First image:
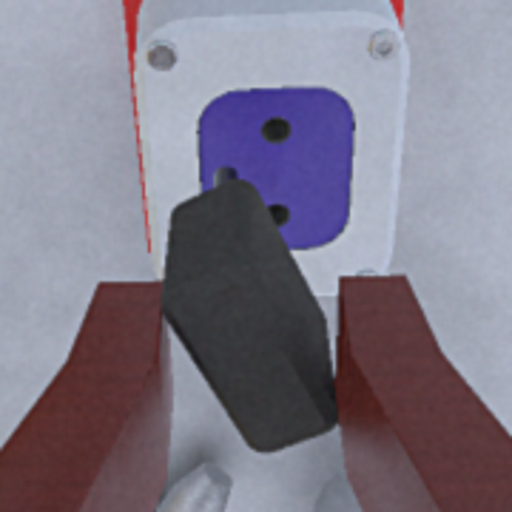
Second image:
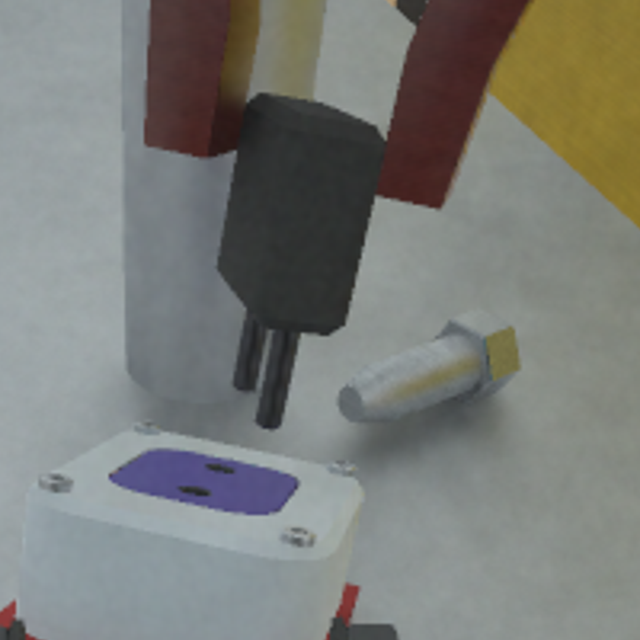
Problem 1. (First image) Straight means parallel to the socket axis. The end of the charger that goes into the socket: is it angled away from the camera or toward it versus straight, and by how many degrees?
Away from the camera, 6°
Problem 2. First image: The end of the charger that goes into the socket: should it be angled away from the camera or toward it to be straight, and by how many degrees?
Toward the camera, 6°
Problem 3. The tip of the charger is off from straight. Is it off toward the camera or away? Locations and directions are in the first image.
away
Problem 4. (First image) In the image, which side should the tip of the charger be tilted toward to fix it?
Left
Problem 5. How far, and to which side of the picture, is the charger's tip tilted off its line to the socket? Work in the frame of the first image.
2° to the right
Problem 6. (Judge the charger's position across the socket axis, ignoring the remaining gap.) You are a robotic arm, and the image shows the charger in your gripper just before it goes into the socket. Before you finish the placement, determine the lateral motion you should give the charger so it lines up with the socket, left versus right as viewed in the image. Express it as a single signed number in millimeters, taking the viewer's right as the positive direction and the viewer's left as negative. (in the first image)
+5.8 mm
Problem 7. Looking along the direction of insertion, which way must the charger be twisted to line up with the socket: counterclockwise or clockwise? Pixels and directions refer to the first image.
clockwise
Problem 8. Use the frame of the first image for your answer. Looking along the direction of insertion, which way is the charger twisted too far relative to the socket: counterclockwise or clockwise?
counterclockwise
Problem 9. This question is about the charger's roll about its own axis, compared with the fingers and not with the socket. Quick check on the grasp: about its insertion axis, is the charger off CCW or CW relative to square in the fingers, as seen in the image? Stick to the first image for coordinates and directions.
CCW
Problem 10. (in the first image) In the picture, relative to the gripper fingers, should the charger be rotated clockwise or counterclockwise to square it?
It should be rotated clockwise.
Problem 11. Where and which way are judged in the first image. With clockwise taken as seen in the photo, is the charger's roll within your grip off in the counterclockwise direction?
Yes
